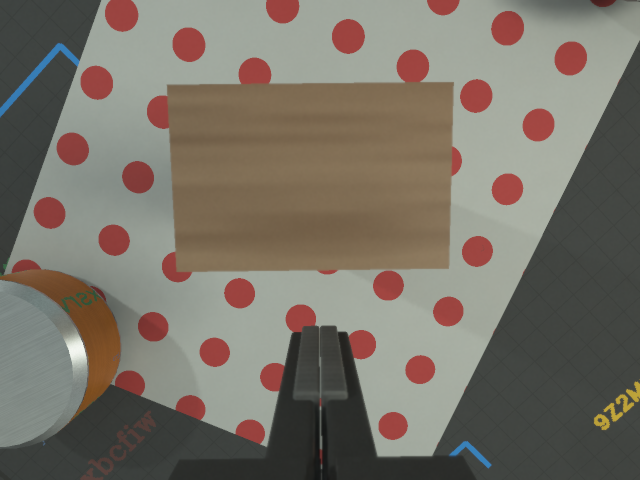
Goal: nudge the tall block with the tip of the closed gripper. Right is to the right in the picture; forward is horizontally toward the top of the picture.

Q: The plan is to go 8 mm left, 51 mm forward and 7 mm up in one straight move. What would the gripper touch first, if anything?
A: The tall block
